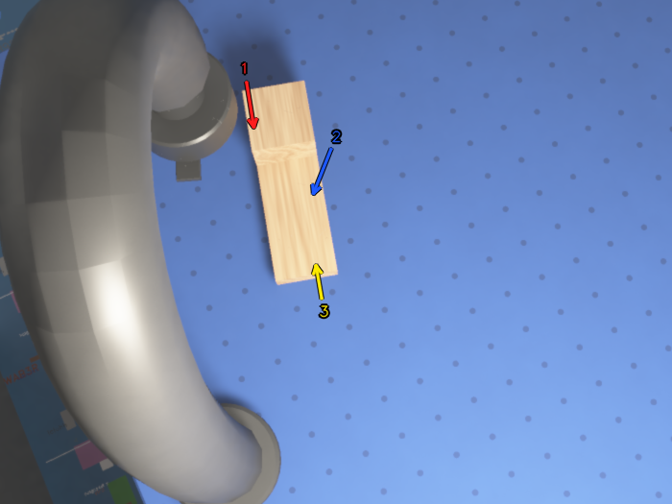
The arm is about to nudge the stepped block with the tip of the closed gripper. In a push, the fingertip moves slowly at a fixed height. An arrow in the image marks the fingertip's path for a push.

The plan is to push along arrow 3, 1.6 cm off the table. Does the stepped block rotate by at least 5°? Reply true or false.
false
